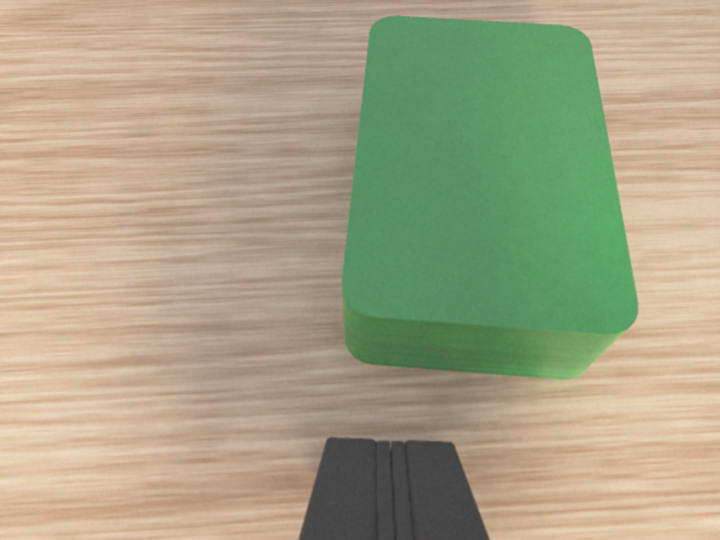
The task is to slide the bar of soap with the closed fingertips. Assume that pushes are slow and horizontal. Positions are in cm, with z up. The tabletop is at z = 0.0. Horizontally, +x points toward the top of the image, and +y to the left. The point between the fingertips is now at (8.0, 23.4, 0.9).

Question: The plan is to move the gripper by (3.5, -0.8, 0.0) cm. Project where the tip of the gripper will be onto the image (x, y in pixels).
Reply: (421, 306)

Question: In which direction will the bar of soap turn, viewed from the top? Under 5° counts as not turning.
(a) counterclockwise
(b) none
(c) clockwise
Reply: b

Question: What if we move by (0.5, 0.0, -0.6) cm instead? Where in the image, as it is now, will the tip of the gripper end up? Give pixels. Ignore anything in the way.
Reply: (386, 464)

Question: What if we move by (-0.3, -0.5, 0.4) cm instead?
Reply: (417, 502)
